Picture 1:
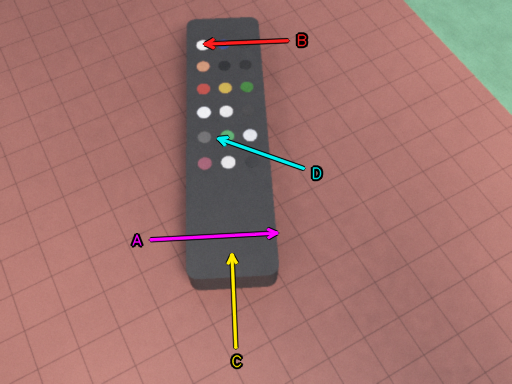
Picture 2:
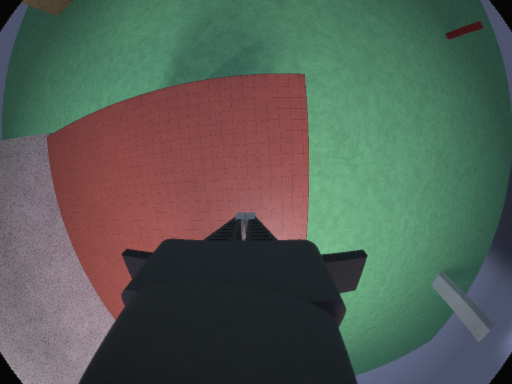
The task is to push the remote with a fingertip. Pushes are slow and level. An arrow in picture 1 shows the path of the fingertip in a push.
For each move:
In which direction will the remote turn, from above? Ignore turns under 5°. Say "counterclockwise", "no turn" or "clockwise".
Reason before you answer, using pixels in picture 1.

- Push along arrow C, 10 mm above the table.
Center of mass: (227, 139)
Path: (235, 347) to (231, 255)
The line of the push goes through the center of mass.
That leaves almost no lever to turn it.
Answer: no turn
